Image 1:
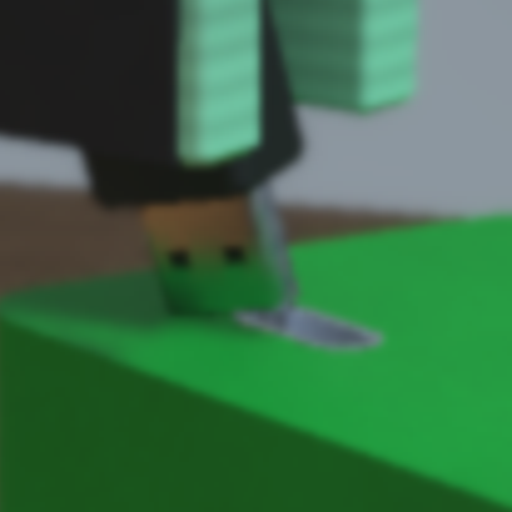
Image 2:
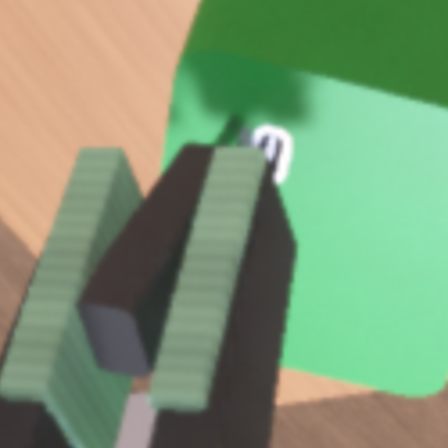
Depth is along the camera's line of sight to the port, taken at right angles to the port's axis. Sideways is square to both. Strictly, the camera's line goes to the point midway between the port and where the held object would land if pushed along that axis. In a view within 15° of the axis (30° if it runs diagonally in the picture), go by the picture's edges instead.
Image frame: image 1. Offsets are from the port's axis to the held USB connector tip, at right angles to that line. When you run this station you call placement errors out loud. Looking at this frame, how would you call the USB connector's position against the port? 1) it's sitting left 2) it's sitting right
1
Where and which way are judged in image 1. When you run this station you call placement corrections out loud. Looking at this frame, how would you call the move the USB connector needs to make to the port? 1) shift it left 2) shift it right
2
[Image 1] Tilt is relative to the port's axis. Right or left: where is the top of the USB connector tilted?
left
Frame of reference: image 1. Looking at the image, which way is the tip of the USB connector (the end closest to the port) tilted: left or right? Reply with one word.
right
